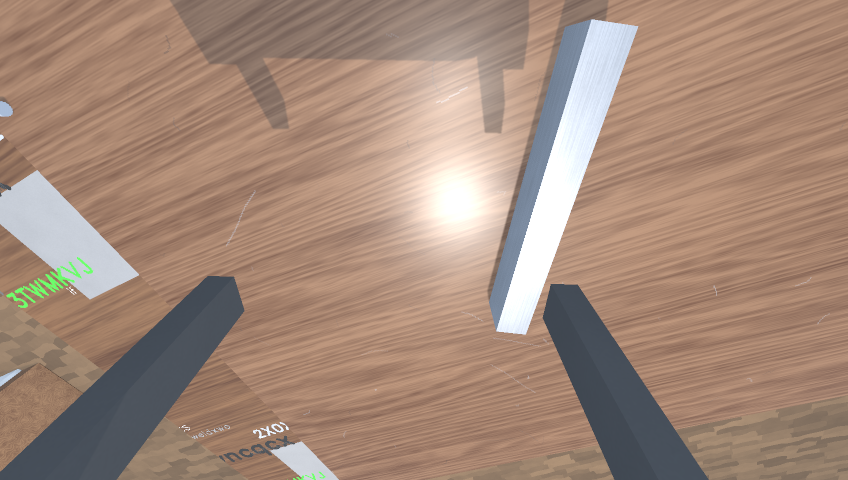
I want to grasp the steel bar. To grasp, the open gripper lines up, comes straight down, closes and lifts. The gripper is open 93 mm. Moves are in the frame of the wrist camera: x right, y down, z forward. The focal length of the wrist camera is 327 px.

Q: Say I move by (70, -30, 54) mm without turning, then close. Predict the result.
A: The fingers miss it, and close on air.

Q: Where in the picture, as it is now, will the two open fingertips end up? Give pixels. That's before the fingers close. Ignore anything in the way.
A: (453, 209) and (652, 213)
